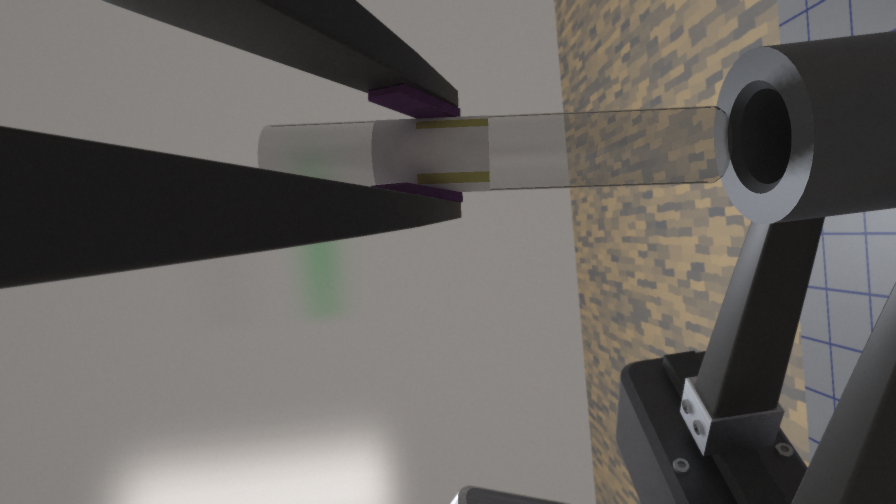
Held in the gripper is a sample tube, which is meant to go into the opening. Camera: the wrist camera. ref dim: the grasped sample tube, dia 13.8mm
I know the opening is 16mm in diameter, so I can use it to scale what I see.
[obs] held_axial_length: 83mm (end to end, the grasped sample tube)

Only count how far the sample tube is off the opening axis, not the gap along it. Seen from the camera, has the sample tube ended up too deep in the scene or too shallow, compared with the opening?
Too deep

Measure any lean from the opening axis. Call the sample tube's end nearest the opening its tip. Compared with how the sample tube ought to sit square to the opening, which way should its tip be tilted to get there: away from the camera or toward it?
Away from the camera

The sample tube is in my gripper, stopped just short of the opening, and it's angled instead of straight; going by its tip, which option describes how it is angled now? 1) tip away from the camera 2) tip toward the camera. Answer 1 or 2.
2

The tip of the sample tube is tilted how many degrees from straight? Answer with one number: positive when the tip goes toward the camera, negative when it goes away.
+6°

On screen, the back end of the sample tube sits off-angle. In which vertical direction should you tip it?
Down

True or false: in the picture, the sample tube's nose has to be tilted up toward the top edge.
True
